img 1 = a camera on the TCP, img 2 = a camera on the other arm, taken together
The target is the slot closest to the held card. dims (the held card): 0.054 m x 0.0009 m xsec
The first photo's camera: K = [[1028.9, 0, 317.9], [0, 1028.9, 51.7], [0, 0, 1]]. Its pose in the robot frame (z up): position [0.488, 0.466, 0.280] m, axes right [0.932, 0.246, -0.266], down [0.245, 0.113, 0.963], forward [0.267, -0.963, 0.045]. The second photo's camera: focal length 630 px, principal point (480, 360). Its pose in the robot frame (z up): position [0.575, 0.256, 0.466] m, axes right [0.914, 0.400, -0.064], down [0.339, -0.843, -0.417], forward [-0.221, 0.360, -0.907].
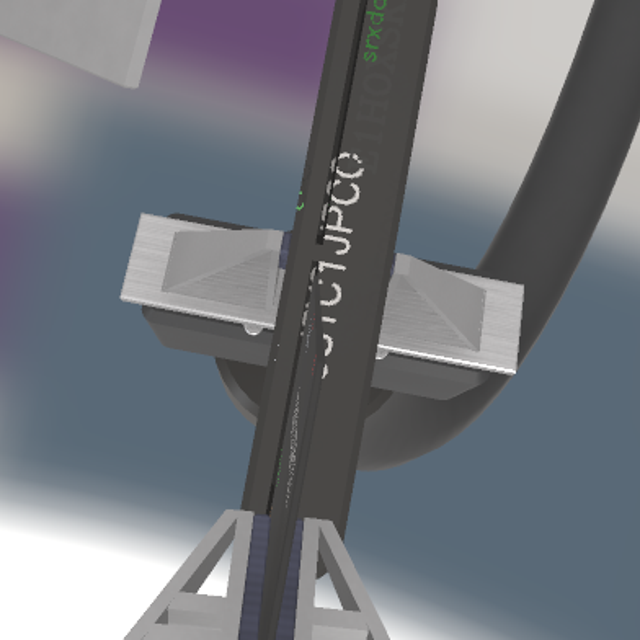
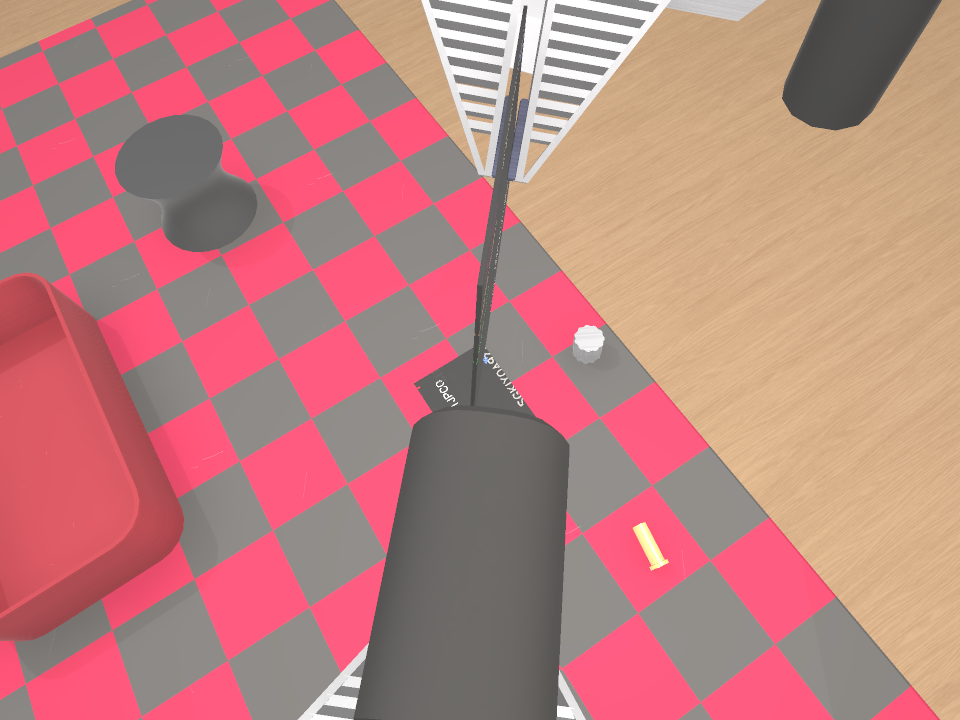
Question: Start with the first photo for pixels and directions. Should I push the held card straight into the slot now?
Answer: Yes. It's lined up and straight, so push it straight in.
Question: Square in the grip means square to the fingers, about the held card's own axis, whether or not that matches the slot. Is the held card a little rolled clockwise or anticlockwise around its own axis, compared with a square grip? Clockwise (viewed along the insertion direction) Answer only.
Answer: clockwise
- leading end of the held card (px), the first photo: (288, 427)
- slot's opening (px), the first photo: (291, 396)
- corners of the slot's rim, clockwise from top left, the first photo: (311, 264), (319, 265), (270, 532), (262, 531)
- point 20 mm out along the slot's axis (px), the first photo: (288, 419)
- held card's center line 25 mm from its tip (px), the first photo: (284, 467)
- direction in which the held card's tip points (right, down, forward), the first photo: [-0.01, 0.12, 0.99]
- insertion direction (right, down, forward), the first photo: [0.00, 0.12, 0.99]
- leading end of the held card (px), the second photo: (474, 374)
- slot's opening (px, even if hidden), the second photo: (454, 499)
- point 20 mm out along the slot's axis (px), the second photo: (469, 399)
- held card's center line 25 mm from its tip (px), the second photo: (489, 277)
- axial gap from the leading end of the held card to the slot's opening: 25.6 mm
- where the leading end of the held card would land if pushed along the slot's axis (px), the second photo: (455, 499)
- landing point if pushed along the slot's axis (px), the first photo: (291, 397)
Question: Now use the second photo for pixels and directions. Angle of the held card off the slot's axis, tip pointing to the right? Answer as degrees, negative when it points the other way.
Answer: 0
